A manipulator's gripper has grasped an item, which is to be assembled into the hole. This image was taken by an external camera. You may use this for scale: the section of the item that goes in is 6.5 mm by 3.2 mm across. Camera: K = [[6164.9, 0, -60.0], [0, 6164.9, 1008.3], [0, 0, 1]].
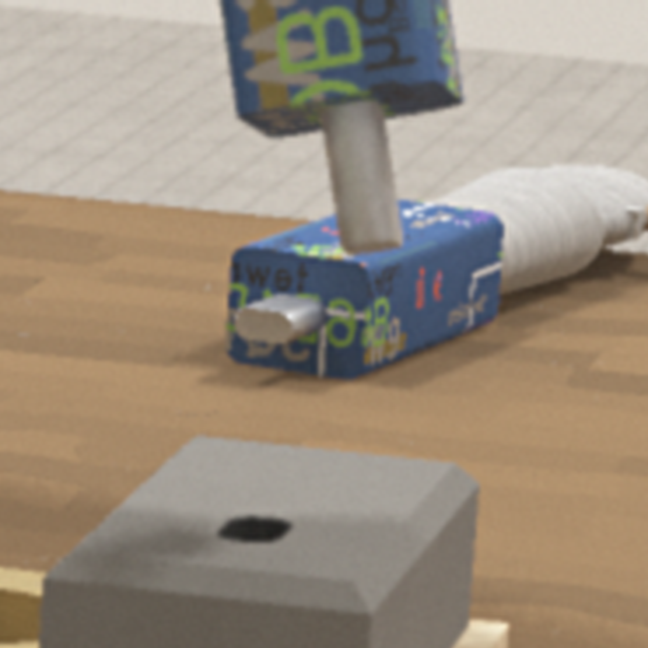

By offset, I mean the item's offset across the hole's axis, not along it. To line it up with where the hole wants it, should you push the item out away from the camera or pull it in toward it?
Push out
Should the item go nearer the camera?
No
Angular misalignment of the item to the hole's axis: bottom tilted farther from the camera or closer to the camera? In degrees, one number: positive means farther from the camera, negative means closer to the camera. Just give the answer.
-17
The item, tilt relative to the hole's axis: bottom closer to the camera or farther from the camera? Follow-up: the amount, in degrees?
17° closer
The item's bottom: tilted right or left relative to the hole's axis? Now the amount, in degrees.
13° right
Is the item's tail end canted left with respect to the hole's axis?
yes
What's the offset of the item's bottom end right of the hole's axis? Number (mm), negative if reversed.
6
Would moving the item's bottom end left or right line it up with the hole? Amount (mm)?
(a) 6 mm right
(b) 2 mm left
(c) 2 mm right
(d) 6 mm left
d
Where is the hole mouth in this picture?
(255, 529)
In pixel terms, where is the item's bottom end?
(372, 247)
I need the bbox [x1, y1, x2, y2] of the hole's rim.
[218, 516, 291, 542]
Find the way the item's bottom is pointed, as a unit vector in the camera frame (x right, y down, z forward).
[0.15, 0.99, 0.01]
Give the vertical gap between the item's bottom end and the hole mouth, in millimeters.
17
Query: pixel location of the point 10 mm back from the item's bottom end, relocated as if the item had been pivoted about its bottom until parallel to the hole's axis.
(385, 74)
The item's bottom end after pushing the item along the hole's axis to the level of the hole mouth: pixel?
(351, 544)
